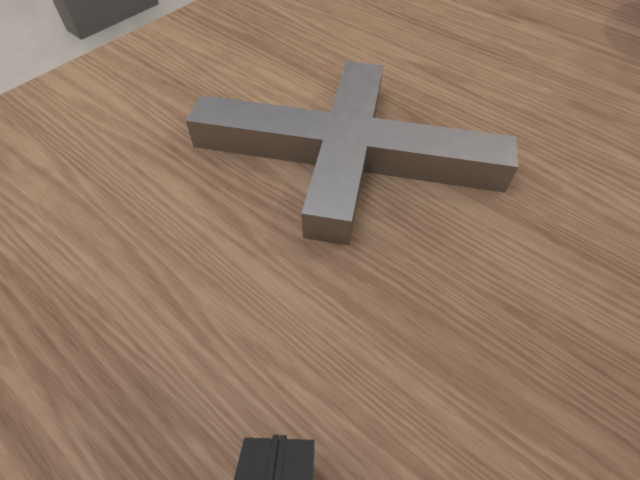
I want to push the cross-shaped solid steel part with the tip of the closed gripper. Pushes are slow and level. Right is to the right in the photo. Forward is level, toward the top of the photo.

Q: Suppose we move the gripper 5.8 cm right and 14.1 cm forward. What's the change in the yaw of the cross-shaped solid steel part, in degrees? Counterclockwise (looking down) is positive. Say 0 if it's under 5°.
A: 50
